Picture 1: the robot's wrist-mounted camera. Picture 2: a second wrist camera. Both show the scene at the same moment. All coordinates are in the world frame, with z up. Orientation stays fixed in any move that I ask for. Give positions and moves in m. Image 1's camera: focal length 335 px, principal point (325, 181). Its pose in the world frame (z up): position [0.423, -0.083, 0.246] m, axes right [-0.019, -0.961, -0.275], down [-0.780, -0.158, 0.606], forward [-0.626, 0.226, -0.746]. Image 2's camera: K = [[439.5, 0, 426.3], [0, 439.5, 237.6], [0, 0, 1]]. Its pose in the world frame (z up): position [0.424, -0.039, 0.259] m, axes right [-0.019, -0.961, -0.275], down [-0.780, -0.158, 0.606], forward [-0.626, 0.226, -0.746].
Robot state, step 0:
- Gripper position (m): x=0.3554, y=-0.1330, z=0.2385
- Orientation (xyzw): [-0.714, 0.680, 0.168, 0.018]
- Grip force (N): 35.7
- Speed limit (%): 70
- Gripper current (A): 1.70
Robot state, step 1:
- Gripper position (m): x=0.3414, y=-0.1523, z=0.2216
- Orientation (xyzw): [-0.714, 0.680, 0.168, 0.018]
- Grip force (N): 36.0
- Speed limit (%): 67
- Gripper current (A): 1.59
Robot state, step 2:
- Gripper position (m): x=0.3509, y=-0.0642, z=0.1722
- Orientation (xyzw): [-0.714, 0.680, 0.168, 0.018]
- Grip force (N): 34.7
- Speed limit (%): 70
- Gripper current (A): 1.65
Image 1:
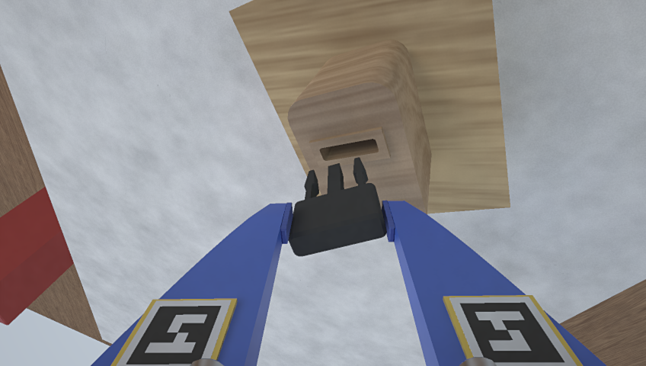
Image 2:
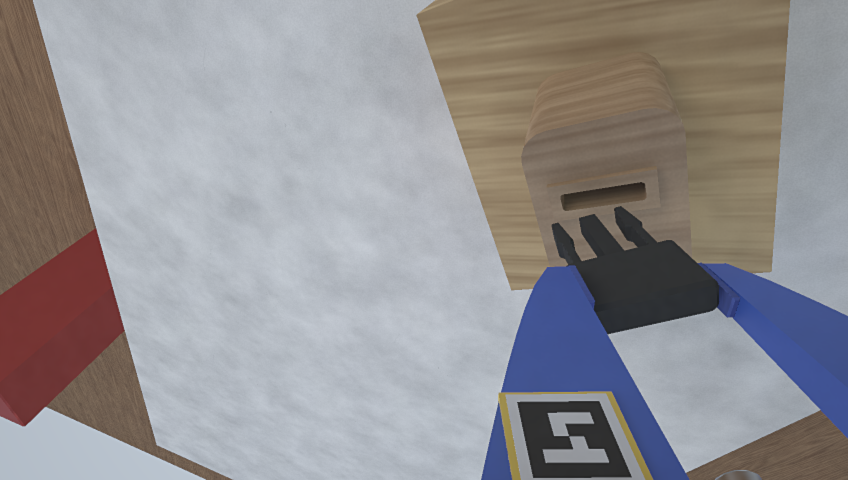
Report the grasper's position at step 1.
x=0.3414, y=-0.1523, z=0.2216

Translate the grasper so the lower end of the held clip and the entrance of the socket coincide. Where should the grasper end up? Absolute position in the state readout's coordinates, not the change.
x=0.3561, y=-0.0676, z=0.1645

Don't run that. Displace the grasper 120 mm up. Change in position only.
x=0.0000, y=0.0000, z=0.1200
